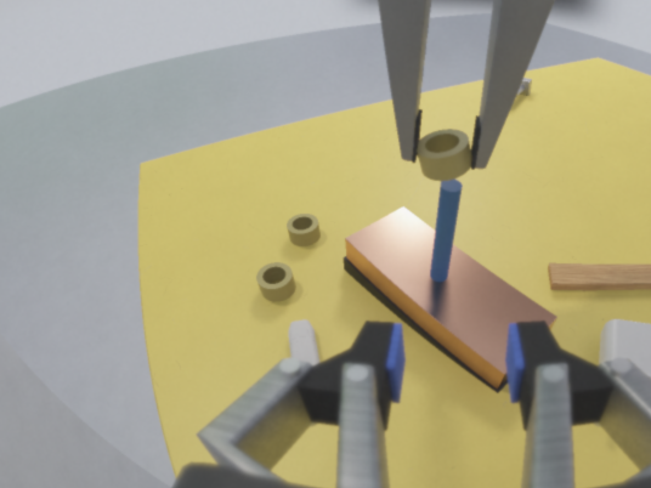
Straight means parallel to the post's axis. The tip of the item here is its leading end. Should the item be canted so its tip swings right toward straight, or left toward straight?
Left

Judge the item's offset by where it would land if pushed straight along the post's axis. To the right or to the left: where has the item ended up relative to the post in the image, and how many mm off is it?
To the left, 3 mm

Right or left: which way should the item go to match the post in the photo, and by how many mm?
Right, 3 mm

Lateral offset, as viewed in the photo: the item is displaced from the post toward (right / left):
Left
